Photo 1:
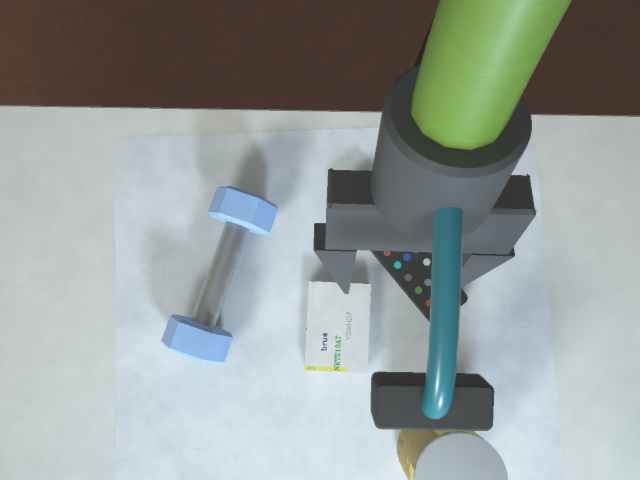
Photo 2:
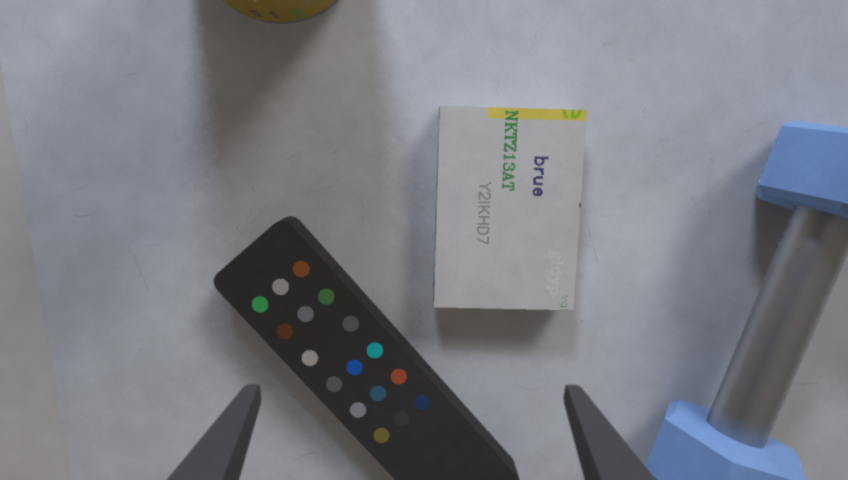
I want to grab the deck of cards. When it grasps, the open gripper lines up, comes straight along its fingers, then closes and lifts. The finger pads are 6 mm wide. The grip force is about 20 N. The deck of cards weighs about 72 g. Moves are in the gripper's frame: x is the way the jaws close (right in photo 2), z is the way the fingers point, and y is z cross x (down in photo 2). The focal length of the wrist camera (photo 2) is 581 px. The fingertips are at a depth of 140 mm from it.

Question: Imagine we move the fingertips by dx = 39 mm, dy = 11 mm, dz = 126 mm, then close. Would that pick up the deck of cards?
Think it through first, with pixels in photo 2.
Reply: Open fingertips: (420, 205) and (586, 206)
Their height above the table: 8 mm
Way in: clear.
The fingers overlap it by 10 mm from their tips.
Width at the pads: 60 mm
Once gripped, the pads press on it head-on.
Weight: about 72 g
Center of mass: (505, 208)
The pads can hold that.
Answer: Yes.

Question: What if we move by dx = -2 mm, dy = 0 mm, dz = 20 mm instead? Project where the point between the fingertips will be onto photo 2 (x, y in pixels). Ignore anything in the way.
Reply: (406, 338)

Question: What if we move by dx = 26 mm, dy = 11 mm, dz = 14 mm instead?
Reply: (510, 384)

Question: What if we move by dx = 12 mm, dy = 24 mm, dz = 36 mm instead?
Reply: (451, 366)

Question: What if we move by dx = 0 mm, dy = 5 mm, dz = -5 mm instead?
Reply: (413, 421)

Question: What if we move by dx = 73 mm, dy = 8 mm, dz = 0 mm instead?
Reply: (704, 416)

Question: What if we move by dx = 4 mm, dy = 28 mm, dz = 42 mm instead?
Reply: (424, 366)
